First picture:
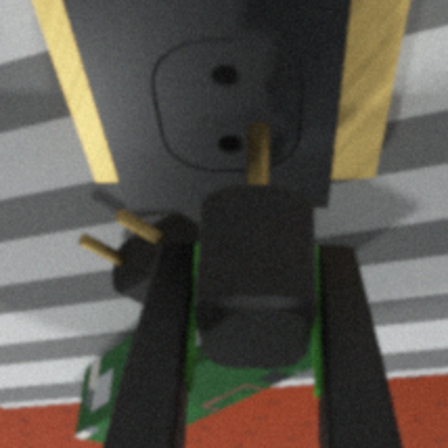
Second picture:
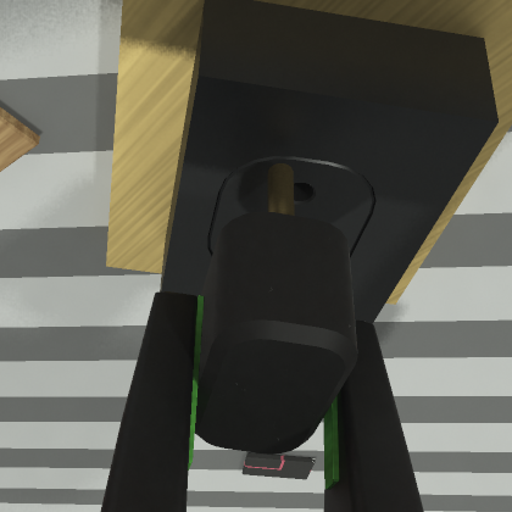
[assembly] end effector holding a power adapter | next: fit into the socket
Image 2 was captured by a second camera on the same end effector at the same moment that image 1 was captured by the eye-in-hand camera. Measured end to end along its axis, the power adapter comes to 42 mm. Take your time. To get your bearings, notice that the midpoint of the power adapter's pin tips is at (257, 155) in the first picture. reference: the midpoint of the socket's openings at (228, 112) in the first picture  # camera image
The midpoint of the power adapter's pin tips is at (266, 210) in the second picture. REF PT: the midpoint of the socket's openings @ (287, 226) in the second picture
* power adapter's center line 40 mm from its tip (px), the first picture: (254, 333)
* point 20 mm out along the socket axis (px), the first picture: (224, 190)
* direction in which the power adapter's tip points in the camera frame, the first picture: [0.05, -0.91, 0.40]
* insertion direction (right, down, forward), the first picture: [0.06, -0.87, 0.49]
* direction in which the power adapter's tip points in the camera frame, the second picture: [0.05, -0.82, 0.58]
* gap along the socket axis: 4.2 mm
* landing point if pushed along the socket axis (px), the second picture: (267, 193)
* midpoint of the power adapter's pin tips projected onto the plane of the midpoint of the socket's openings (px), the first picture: (258, 140)
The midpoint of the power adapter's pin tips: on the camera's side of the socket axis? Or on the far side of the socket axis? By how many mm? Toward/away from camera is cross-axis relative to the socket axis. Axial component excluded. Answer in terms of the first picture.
far side, 8.0 mm
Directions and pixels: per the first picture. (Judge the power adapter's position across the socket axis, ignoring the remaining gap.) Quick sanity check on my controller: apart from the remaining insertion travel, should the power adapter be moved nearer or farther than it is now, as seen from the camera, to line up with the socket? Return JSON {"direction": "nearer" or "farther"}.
{"direction": "nearer"}
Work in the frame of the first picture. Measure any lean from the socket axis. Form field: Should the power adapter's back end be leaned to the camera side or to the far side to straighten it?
The back end should be leaned 6° to the camera side.
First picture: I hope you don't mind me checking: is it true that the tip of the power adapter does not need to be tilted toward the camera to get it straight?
Yes
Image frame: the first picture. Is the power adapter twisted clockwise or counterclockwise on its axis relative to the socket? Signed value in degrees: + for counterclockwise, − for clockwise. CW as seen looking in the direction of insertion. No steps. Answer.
-2
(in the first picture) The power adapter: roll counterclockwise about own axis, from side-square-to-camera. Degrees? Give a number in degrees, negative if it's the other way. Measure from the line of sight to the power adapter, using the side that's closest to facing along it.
0
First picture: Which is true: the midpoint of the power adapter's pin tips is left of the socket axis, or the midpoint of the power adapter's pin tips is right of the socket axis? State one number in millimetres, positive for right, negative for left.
+6.5
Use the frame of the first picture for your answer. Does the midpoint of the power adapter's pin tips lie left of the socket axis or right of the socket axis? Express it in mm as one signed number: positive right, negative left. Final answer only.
+6.5
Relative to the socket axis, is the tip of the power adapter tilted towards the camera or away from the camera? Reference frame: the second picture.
away
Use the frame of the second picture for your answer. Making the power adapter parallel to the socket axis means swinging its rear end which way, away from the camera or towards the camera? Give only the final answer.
away
